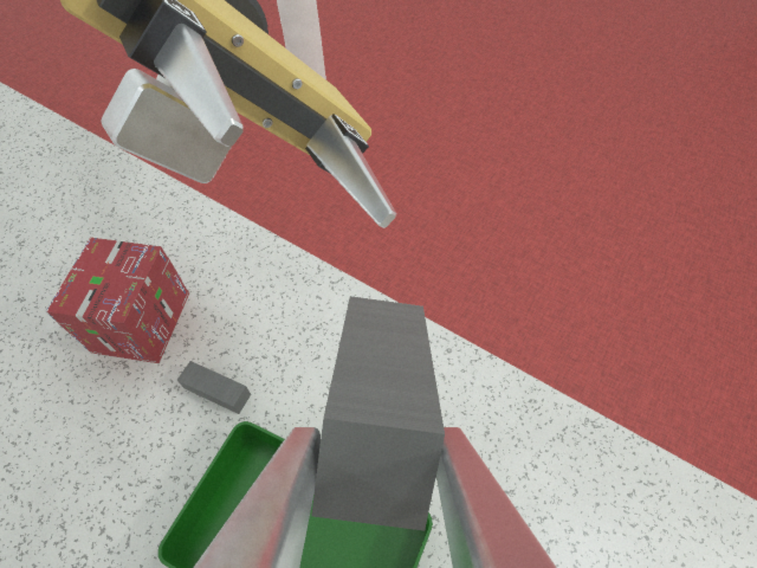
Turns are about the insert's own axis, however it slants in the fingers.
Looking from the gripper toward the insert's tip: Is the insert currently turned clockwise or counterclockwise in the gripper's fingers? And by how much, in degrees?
8 degrees clockwise
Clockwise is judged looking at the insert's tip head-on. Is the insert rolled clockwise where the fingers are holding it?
No
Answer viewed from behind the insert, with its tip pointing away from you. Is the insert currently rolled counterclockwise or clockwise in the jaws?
Clockwise
